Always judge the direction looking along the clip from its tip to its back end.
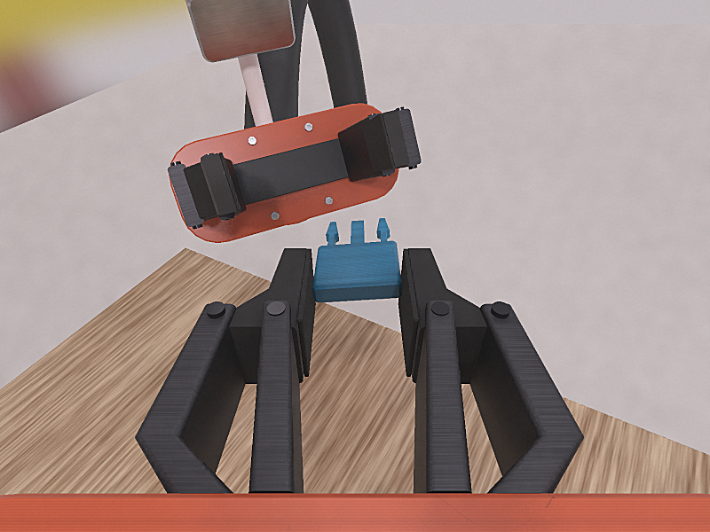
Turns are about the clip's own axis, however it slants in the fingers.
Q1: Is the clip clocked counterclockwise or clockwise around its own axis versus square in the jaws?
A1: clockwise
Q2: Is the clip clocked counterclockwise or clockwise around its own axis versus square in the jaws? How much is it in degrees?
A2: clockwise, 5°
